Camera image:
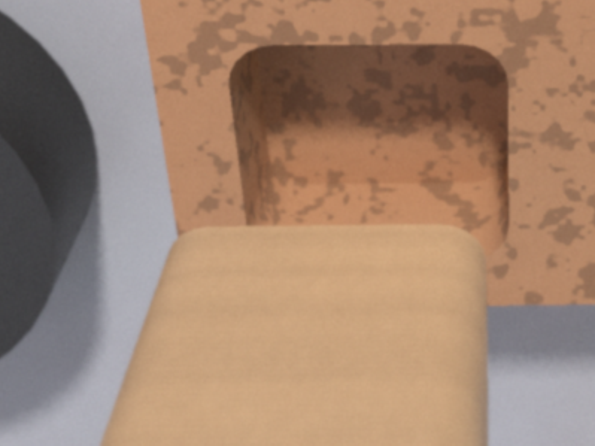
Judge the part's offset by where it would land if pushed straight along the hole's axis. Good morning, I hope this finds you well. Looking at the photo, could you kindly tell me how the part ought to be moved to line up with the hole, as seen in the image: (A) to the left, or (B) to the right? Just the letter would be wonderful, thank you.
B
